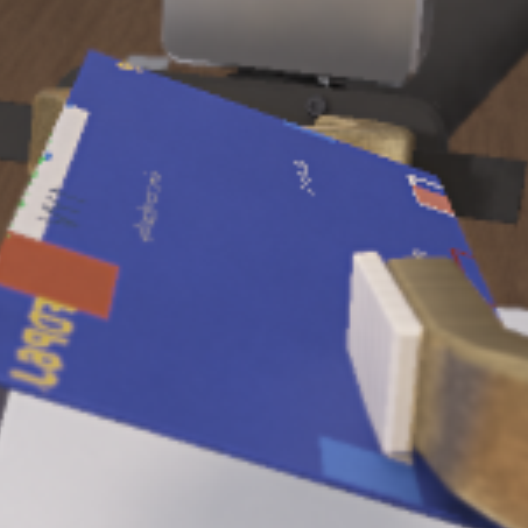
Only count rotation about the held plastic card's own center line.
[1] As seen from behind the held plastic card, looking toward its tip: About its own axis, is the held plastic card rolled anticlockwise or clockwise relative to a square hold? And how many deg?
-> clockwise, 19°
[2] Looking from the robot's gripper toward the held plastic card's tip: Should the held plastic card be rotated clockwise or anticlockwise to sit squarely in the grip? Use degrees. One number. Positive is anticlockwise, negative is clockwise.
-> +19
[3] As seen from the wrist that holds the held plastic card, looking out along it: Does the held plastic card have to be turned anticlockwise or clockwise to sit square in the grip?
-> anticlockwise
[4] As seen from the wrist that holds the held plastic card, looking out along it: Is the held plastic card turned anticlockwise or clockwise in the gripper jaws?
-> clockwise
